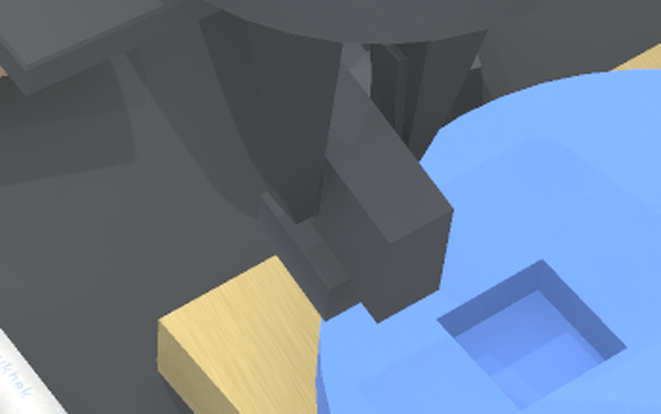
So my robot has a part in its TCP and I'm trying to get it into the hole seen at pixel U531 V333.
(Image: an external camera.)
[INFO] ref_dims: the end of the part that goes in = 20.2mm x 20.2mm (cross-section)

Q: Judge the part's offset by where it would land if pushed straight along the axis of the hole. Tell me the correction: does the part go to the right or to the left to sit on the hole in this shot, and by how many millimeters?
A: To the right, 32.6 millimeters
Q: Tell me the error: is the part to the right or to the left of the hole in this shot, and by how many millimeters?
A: To the left, 32.6 millimeters
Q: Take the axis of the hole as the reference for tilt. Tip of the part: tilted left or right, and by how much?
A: Left by 2°
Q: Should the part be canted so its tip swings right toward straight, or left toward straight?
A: Right
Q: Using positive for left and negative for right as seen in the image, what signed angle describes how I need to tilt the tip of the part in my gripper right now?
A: -2°
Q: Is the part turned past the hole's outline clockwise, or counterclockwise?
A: clockwise
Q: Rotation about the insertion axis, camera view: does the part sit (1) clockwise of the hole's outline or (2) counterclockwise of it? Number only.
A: 1
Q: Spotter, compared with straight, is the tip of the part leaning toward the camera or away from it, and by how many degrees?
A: Away from the camera, 9°
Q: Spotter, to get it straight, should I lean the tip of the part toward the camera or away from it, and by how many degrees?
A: Toward the camera, 9°
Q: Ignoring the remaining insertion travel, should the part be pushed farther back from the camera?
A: Yes.
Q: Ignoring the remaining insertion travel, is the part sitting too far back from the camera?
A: No.
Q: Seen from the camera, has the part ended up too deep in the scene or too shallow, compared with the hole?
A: Too shallow
